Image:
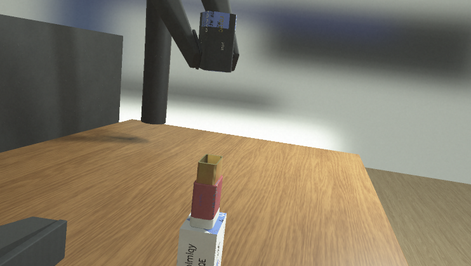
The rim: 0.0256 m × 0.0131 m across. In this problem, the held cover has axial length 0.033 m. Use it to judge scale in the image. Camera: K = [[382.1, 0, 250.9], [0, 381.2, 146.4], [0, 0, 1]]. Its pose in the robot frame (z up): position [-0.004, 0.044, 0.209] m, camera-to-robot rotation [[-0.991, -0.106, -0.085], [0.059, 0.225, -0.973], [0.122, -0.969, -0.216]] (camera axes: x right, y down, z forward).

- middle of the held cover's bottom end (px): (213, 69)
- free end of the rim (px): (211, 159)
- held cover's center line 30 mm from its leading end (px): (217, 19)
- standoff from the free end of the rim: 61.7 mm
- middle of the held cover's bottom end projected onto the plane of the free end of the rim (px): (203, 164)
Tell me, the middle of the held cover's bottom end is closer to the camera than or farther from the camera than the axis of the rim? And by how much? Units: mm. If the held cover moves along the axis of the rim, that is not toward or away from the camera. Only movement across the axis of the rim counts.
Hard to tell from this view: probably between 16.0 mm closer and 4.0 mm closer. I'd look again from closer, or from another side.
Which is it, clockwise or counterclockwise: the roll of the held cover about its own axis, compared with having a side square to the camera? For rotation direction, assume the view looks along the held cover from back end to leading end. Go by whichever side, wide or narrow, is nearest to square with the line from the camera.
counterclockwise
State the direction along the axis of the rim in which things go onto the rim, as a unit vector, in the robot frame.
[0.00, 0.00, -1.00]
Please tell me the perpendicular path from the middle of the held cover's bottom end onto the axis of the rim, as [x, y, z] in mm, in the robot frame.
[-4.1, -14.6, 0.0]
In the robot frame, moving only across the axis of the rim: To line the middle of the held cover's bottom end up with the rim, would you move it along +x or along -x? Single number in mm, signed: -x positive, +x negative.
4.1
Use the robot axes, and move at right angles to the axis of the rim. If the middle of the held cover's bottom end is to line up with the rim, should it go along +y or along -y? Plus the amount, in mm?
Hard to tell from this view: probably between 20.0 mm -y and 8.0 mm -y. A closer look or another angle would help.
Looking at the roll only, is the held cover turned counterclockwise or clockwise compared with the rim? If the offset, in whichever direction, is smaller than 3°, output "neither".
counterclockwise
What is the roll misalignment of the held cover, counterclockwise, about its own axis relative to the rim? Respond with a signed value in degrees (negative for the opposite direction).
24
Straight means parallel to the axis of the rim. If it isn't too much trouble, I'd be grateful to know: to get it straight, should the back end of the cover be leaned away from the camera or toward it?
Away
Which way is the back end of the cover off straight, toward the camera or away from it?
Toward the camera, by 2°.
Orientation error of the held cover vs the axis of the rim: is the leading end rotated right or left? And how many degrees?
right, 1°
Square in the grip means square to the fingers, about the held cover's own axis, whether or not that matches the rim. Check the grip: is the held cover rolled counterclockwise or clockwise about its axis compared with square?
clockwise
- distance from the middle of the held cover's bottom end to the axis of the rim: 15.2 mm
